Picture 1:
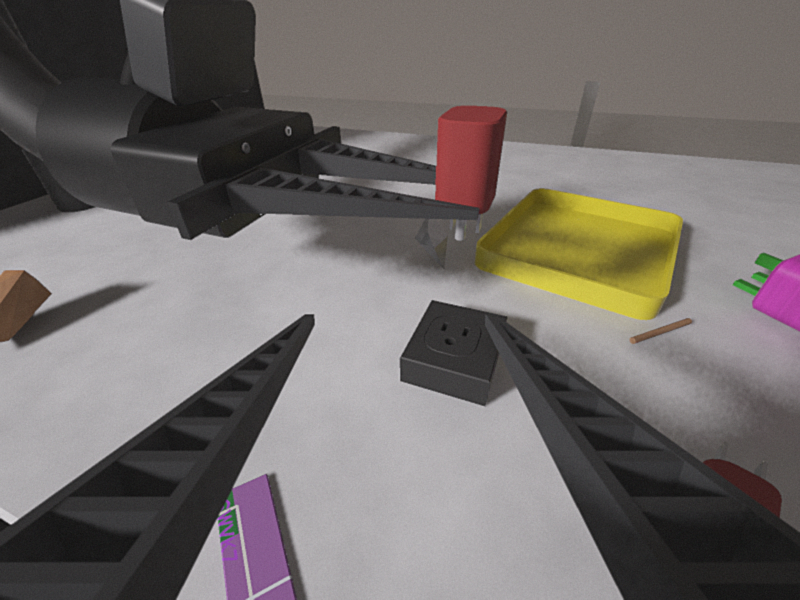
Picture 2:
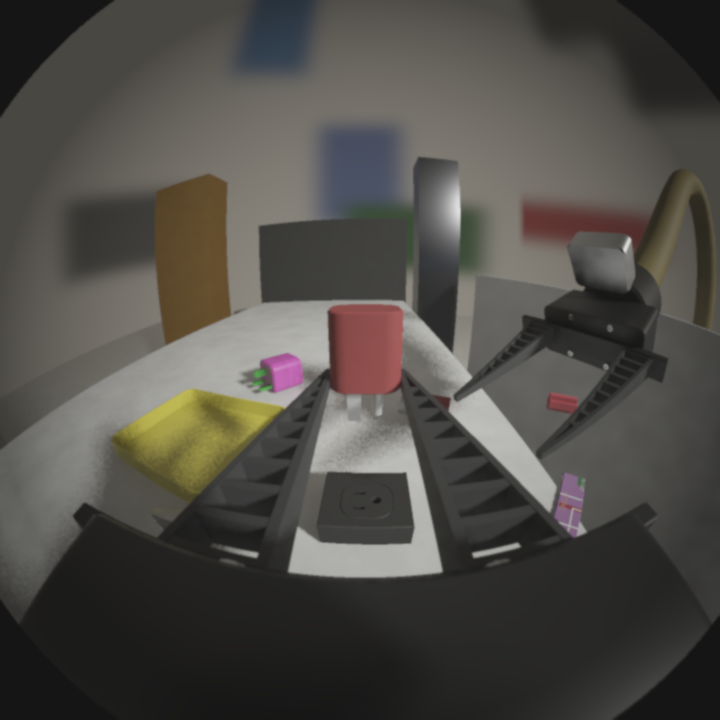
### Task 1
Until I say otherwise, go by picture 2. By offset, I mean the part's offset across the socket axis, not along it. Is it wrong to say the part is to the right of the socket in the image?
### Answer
Yes
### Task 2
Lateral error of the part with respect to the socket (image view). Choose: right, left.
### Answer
Left
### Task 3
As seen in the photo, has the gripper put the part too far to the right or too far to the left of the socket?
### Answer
It has put it too far to the left.
